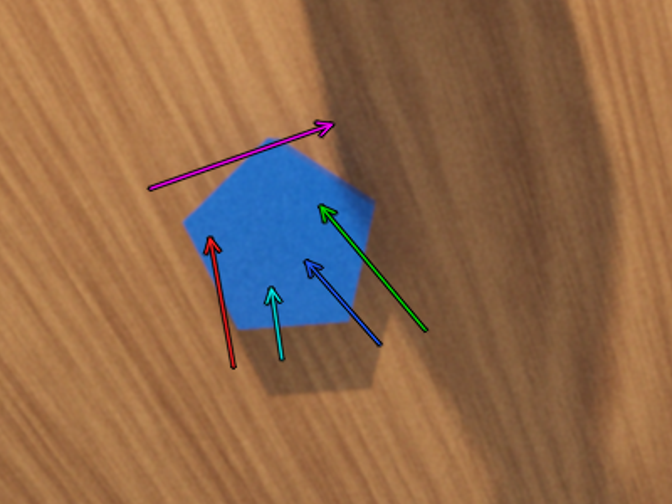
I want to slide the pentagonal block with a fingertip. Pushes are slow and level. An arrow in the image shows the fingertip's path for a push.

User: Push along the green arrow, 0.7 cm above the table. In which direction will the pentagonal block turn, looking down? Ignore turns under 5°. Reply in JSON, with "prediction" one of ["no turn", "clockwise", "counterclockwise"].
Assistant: {"prediction": "counterclockwise"}
